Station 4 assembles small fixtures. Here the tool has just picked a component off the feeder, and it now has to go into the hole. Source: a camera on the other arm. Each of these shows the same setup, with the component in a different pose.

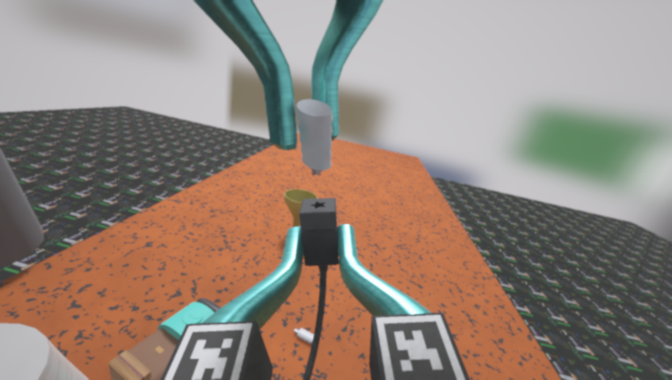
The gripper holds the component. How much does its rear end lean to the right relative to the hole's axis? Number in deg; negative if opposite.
1.1

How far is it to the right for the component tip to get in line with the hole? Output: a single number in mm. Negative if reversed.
-0.4

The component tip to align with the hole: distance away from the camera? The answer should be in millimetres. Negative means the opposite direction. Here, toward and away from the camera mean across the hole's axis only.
-3.8

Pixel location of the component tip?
[316, 171]

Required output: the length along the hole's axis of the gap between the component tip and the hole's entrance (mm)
11.7 mm

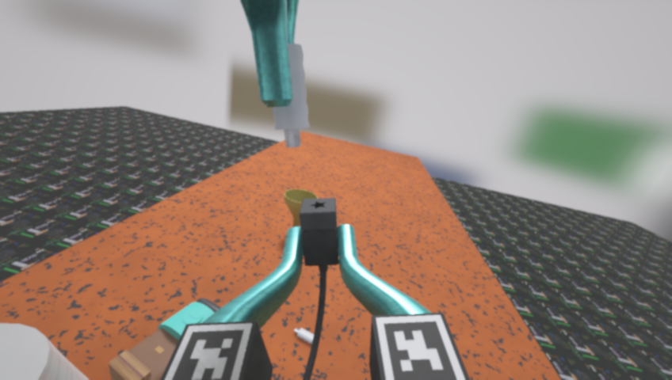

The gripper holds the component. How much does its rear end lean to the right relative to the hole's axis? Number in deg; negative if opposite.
0.0

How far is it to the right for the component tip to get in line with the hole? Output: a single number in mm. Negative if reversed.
6.5

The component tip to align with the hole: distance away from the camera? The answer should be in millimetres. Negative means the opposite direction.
4.7

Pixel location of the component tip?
[294, 146]

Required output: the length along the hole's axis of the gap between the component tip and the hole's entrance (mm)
23.4 mm

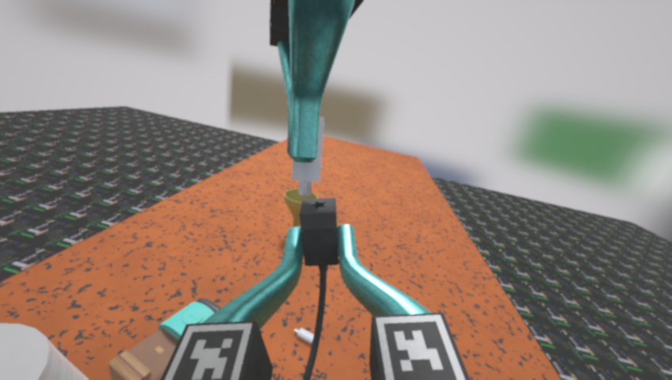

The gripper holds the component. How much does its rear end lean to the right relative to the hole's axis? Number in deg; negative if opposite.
8.1

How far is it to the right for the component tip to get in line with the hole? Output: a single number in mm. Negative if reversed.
4.6

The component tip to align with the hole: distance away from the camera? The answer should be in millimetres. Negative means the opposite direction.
-3.8

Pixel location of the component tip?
[305, 194]

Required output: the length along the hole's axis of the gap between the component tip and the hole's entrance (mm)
3.0 mm

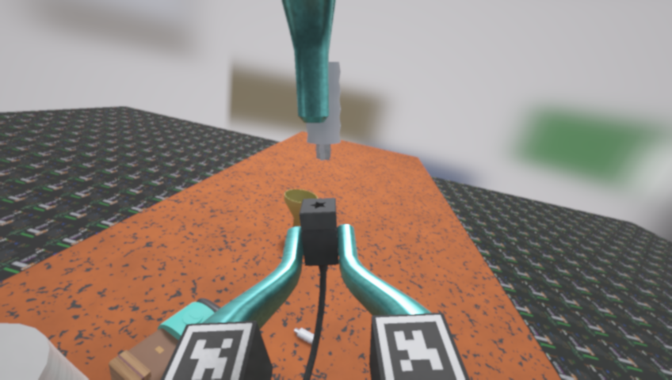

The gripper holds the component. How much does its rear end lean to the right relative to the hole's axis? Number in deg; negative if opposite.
2.1

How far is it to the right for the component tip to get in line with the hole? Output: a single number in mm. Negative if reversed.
-3.1

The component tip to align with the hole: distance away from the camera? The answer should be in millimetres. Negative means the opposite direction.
4.0

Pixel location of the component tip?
[324, 158]

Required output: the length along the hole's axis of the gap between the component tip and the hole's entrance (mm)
18.5 mm

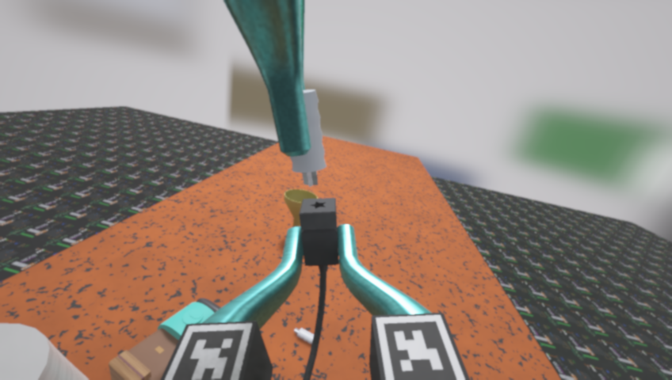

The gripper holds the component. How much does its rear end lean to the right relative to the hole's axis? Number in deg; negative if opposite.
-3.7

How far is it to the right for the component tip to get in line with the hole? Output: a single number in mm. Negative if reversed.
1.7

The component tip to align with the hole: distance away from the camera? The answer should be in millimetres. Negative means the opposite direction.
6.9

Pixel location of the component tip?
[311, 183]

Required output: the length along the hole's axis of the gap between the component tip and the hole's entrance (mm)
11.1 mm

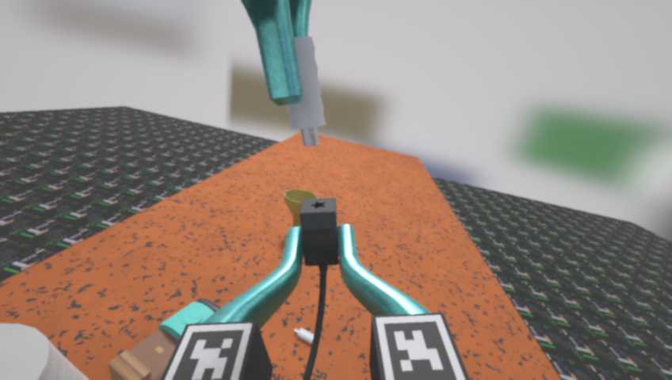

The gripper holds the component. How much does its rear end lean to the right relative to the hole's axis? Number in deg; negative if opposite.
-4.9

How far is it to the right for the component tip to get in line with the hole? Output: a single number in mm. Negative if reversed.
0.8

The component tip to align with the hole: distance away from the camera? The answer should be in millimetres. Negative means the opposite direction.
7.9

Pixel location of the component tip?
[311, 145]

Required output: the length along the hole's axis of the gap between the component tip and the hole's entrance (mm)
24.1 mm

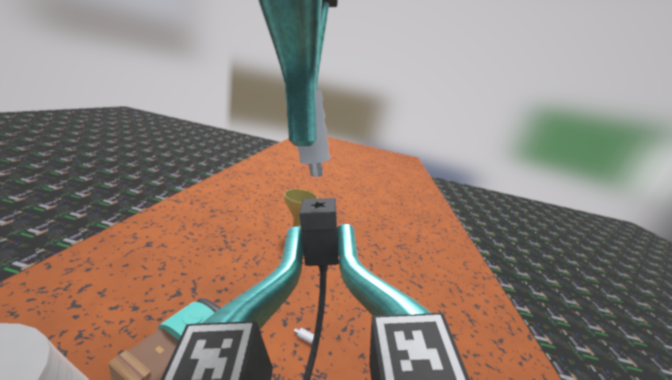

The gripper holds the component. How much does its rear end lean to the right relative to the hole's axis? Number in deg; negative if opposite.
-4.0

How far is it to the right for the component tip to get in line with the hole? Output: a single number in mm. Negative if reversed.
-0.4

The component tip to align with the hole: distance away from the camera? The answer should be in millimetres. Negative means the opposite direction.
-2.2

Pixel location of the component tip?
[317, 175]

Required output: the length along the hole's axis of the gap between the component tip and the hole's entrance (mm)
10.7 mm

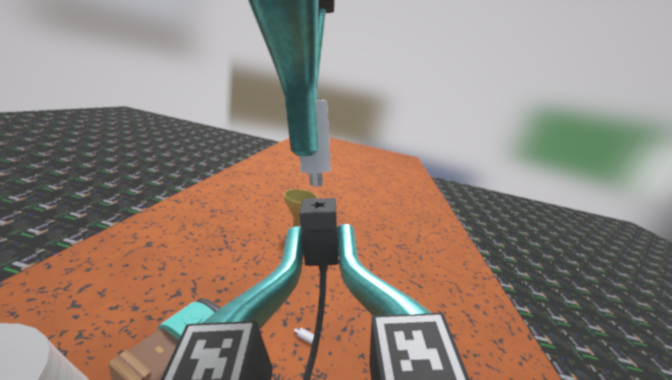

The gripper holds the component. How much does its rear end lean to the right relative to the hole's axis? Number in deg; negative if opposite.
0.0

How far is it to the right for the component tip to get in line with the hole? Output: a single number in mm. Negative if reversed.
0.0

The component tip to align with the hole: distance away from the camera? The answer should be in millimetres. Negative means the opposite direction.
0.0

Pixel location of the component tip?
[316, 185]

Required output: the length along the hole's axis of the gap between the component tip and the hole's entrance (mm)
7.9 mm
